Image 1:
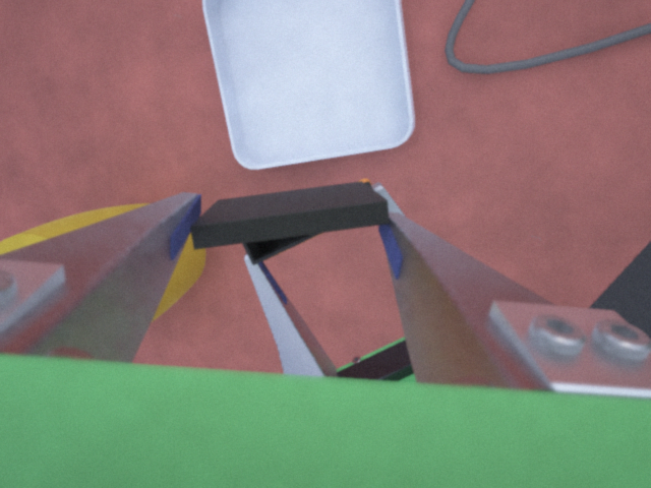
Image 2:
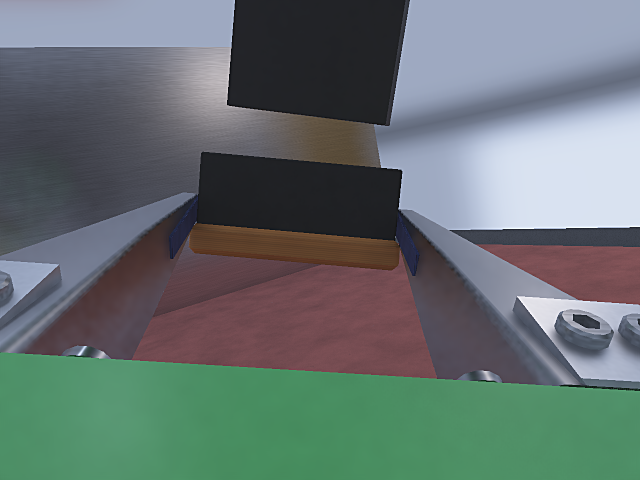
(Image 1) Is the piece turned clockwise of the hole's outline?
Yes.
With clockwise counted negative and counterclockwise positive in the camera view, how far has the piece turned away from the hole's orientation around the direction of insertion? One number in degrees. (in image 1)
-18.5°
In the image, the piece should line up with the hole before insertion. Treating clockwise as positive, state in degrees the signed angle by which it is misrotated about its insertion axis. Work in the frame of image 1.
+18.5°
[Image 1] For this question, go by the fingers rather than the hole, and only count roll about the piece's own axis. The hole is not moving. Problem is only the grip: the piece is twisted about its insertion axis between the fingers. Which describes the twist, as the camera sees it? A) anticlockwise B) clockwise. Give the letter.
A
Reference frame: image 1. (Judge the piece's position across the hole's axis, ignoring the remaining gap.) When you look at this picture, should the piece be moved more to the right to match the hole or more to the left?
right
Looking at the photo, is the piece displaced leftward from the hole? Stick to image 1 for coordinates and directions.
Yes
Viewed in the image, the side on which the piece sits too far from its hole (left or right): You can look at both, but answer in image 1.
Left
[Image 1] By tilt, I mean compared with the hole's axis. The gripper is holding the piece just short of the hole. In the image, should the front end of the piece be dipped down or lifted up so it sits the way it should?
down
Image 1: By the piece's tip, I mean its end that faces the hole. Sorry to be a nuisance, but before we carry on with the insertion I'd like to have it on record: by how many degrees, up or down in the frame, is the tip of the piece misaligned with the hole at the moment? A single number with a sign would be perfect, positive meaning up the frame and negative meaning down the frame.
+7.1°
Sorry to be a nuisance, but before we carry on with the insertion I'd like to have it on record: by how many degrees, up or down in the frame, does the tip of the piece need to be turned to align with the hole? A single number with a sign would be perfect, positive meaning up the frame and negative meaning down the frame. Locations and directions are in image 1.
-7.1°
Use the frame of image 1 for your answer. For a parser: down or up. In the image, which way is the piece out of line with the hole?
up
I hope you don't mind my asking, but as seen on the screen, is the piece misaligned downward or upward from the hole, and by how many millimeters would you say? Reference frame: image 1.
Upward, 9 mm
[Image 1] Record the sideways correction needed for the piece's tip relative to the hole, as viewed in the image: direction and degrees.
Right, 5.9°
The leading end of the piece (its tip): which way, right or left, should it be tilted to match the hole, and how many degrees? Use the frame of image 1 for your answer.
Right, 5.9°
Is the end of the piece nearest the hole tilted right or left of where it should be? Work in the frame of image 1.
left
